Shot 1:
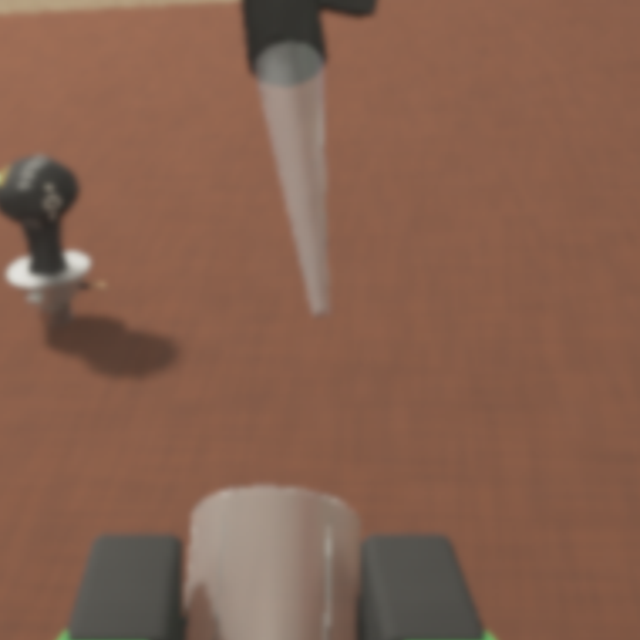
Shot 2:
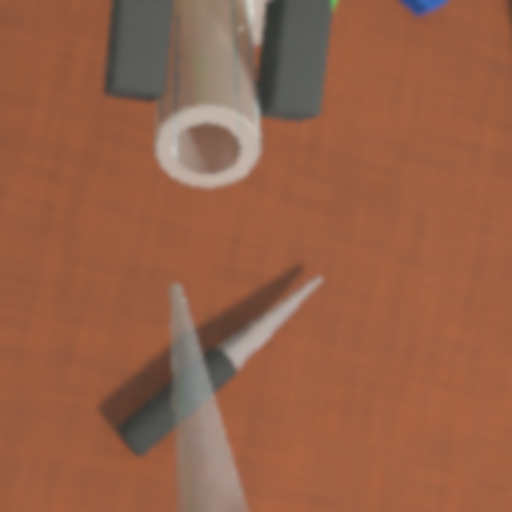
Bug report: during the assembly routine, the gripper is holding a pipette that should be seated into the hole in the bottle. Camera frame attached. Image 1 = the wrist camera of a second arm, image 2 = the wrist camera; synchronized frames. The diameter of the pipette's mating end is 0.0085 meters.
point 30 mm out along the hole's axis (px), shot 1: [290, 251]
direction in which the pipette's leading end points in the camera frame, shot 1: [0.08, 0.82, -0.57]

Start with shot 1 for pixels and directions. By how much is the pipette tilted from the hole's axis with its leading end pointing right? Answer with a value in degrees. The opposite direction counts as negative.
8.2
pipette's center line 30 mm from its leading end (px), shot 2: [207, 483]
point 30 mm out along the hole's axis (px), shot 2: [208, 304]
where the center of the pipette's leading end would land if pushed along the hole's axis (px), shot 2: [177, 165]
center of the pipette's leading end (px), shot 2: [175, 287]

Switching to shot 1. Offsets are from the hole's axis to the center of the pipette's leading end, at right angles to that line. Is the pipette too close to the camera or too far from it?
Too far

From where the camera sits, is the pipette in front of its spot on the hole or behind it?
behind
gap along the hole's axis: 24.5 mm
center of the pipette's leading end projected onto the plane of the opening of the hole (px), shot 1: [314, 534]

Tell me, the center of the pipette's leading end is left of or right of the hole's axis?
right
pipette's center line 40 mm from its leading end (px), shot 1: [285, 45]
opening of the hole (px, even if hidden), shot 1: [277, 517]
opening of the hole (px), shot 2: [207, 149]
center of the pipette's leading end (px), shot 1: [321, 315]

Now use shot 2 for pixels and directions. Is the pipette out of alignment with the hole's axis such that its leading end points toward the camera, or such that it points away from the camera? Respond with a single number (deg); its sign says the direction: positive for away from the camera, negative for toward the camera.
-1.4

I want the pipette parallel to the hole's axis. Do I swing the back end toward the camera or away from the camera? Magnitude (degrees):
toward, 1.4°
